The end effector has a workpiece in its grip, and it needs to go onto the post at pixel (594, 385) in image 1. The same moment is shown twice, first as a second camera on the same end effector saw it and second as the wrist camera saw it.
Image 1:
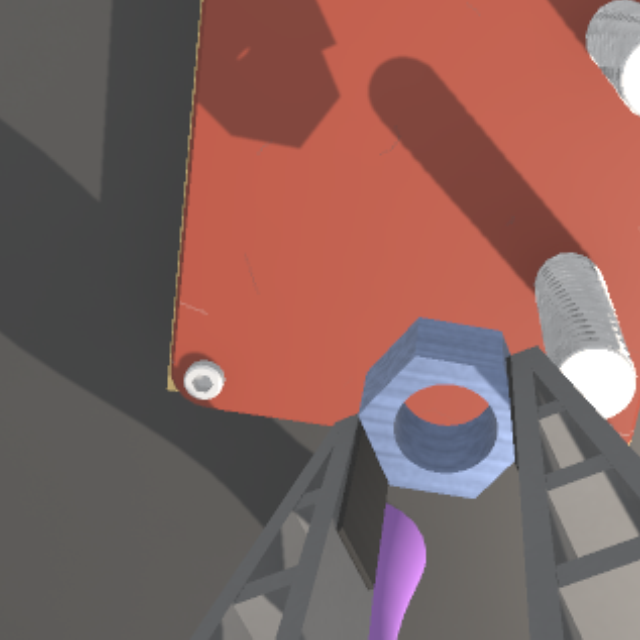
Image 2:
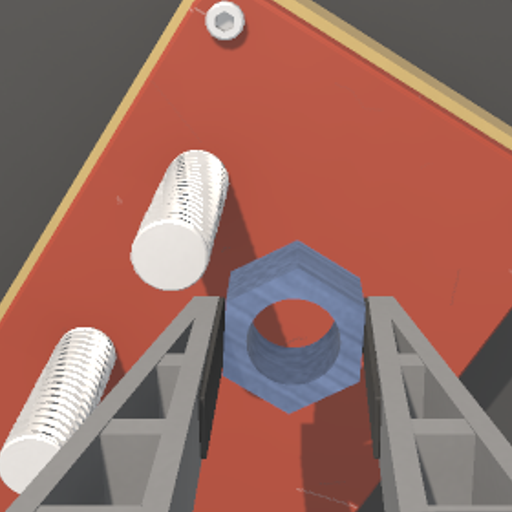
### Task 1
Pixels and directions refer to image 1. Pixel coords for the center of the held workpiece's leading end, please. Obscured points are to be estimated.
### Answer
[447, 384]

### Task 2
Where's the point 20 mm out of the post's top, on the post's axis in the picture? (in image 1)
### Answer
[623, 497]

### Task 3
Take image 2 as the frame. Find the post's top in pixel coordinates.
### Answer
[169, 256]

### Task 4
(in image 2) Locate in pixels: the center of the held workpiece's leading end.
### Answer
[293, 308]

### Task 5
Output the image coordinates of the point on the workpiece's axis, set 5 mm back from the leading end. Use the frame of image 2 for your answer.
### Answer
[293, 327]

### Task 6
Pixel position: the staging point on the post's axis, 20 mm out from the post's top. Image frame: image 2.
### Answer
[138, 344]

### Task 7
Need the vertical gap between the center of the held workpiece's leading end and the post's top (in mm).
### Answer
0.5

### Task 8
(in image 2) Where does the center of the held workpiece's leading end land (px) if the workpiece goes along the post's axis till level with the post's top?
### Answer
[293, 306]

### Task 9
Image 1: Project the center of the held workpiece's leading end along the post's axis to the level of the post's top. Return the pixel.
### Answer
[447, 382]

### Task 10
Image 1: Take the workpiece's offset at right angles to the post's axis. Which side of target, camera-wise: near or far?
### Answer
Near.

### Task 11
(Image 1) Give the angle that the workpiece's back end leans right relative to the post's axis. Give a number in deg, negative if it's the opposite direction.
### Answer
0
